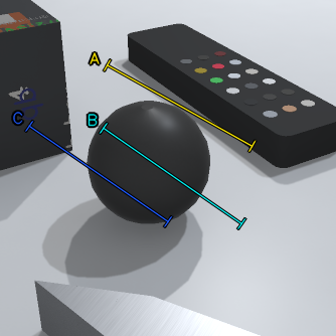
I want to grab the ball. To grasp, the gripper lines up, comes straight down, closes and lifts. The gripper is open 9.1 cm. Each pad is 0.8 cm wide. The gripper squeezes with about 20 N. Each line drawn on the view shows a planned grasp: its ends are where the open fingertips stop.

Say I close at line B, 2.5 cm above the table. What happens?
It's held firmly, and lifts cleanly.
